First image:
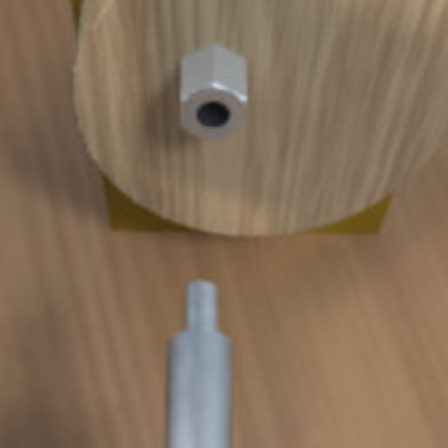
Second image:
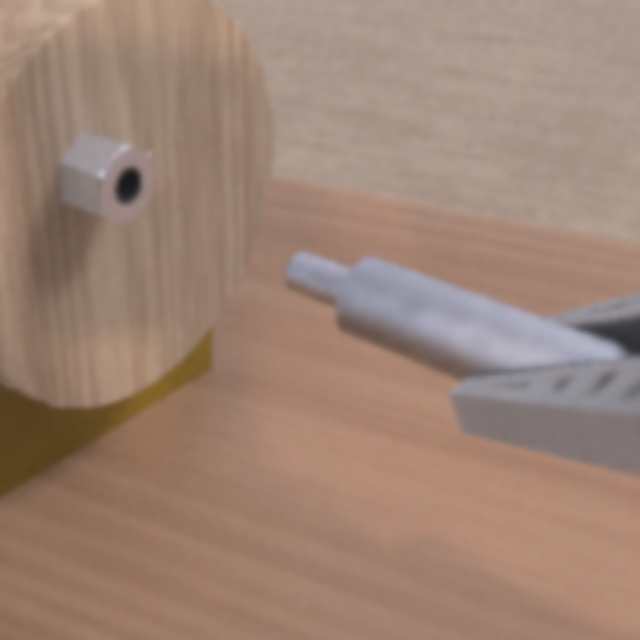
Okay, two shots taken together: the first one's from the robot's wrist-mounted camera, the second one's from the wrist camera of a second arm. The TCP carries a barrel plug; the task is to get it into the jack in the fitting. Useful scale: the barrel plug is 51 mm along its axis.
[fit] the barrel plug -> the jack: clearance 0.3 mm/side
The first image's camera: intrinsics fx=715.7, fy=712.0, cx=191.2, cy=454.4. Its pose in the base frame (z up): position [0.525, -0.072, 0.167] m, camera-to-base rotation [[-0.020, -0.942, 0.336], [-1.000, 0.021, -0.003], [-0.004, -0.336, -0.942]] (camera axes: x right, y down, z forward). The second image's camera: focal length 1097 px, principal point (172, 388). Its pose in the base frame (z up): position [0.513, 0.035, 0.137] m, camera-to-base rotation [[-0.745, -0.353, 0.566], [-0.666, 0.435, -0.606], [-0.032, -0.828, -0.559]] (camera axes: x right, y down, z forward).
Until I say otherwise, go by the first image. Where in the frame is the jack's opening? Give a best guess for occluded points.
(213, 114)
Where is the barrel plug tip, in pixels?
(201, 286)
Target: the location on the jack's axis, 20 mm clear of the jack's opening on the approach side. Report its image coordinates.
(212, 207)
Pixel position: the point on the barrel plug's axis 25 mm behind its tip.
(199, 427)
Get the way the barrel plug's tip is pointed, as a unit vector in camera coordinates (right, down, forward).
[0.02, -0.94, 0.34]
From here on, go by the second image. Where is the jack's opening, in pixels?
(128, 185)
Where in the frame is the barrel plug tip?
(293, 269)
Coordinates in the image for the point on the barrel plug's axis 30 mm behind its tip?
(488, 345)
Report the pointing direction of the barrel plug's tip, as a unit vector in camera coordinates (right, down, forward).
[-0.72, -0.37, 0.59]
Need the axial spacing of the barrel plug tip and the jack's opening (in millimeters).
33.9 mm
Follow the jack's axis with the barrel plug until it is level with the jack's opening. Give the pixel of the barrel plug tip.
(121, 202)
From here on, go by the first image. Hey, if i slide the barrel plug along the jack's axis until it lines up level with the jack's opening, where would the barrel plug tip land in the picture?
(203, 124)
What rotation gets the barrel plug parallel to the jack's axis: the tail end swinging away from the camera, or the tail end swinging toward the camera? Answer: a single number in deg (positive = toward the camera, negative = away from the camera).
0
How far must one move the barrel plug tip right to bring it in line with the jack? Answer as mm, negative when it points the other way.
+1.7
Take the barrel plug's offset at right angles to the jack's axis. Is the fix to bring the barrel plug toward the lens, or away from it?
Toward the lens, 2.3 mm.
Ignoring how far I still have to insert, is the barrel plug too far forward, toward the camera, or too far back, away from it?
It's too far back.
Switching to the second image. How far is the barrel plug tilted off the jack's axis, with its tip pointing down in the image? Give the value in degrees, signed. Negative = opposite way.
0
